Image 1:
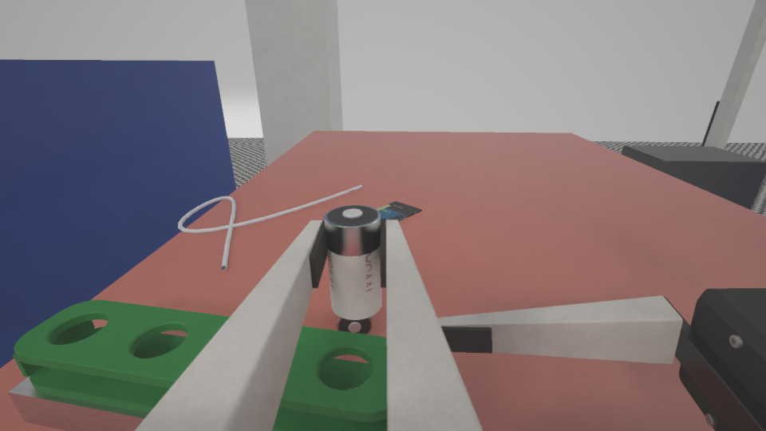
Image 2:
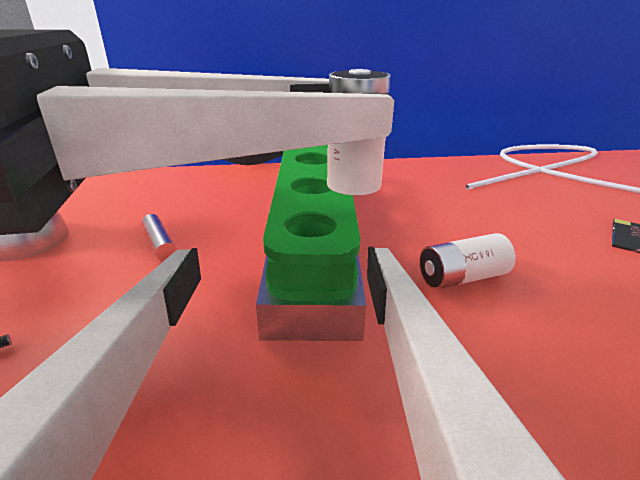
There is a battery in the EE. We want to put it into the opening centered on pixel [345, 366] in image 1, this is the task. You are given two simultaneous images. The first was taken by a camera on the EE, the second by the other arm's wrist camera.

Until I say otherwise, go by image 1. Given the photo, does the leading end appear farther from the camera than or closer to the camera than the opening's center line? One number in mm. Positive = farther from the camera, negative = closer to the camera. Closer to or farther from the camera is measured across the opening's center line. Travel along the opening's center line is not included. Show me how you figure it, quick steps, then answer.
Image 1: leading end at [356, 304], opening at [345, 366]
Image 2: leading end at [354, 185], opening at [311, 223]
Let g be the gap along the axis, d the offset away from image 1's camera, and s the offset to the right in image 1
s ≈ 7.2 mm
In image 1 it looks 29.0 mm out along the axis: 0.7 g + 0.71 d - 0.02 s = 29.0
In image 2 it looks 20.7 mm across the axis (right is positive): 0.96 d + 0.28 s = 20.7
Solving: g = 21.9 mm, d = 19.5 mm
Answer: +19.5
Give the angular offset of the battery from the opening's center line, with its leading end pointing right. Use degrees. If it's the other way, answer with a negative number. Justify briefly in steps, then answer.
Leading end at [356, 304]
50 mm back along its center line: [352, 214]
If it were straight, that would be at [353, 214]
The difference has a component of 1.0 px left
At about 2.18 px/mm, that's 1.0 / 2.18 = 0.5 mm
Its tail end leans asin(0.5 / 50) = 1° that way, so its leading end points right
Answer: +1
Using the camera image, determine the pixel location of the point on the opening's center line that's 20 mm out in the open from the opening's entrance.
[343, 333]
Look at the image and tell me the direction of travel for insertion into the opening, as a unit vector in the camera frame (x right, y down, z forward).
[0.00, 0.92, 0.40]
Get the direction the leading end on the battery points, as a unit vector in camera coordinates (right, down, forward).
[0.01, 0.92, 0.40]
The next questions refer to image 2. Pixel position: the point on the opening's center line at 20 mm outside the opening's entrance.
[311, 187]
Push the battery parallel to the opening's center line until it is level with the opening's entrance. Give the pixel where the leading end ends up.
[351, 224]
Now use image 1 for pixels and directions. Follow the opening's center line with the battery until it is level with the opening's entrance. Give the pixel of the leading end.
[358, 337]
